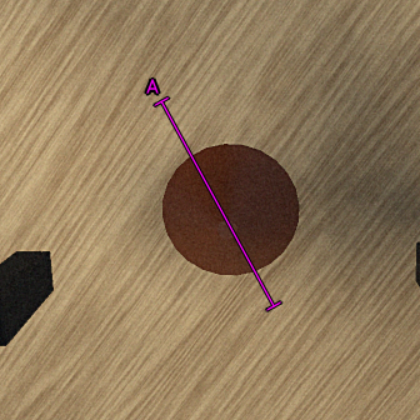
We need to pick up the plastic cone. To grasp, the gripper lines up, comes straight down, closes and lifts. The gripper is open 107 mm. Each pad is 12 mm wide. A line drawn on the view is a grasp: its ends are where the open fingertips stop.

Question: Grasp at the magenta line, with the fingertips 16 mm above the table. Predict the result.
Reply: It slips out of the fingers as they lift.
